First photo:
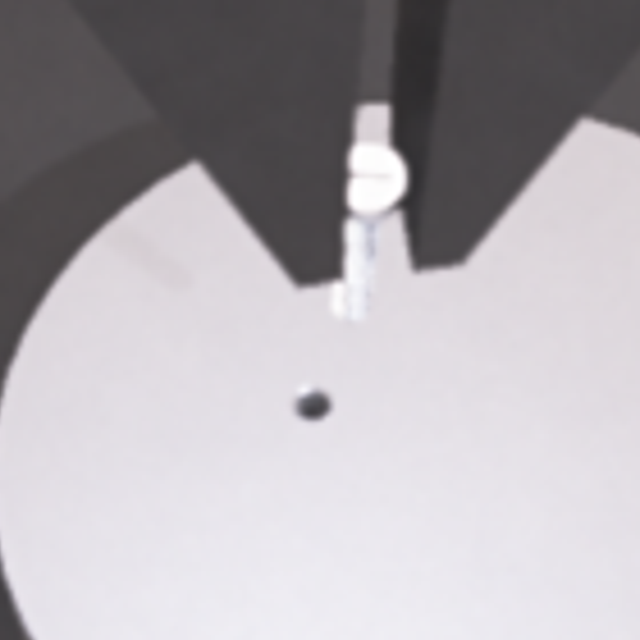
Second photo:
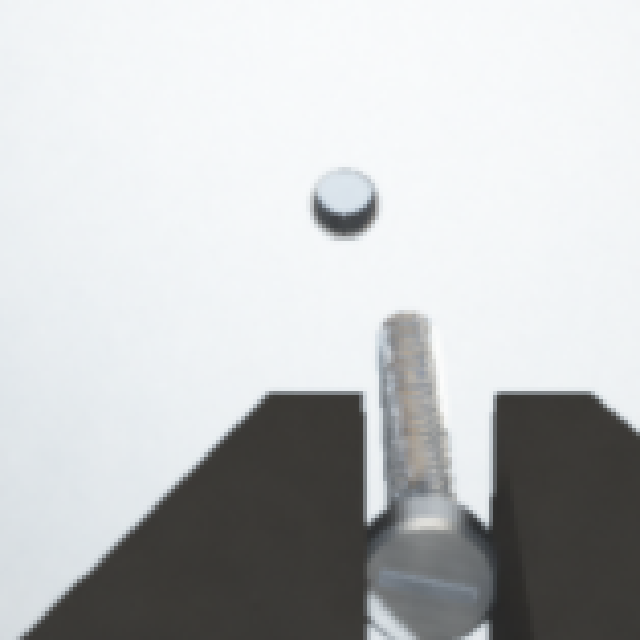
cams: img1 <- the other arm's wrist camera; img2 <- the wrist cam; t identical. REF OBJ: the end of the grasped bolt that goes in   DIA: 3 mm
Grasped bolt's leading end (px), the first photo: (351, 306)
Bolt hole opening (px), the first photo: (312, 404)
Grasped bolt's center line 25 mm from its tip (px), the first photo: (367, 179)
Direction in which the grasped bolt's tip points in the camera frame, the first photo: [-0.02, 0.28, 0.96]
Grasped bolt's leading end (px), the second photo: (407, 336)
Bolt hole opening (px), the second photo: (344, 204)
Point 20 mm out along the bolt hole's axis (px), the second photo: (344, 235)
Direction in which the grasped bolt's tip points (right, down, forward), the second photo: [-0.01, -0.47, 0.88]
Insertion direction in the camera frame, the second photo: [0.00, -0.22, 0.97]
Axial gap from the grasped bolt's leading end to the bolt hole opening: 21 mm
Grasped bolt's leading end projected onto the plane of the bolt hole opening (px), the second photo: (398, 290)
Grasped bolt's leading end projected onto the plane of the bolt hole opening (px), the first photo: (352, 441)
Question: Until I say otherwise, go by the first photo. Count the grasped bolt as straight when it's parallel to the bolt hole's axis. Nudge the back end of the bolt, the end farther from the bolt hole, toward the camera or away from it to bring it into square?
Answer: Away from it
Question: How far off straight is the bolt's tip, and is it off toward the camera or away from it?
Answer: 15°, away from the camera
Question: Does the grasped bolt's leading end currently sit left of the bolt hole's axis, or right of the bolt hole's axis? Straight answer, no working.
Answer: Right
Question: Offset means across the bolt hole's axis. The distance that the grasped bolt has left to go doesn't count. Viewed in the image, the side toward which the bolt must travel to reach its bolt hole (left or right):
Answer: Left
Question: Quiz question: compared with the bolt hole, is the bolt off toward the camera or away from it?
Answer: Toward it
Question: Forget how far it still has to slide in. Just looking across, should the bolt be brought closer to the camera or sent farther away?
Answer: farther away
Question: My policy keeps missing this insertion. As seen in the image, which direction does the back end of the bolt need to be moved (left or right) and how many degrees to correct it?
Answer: Left, 3 degrees
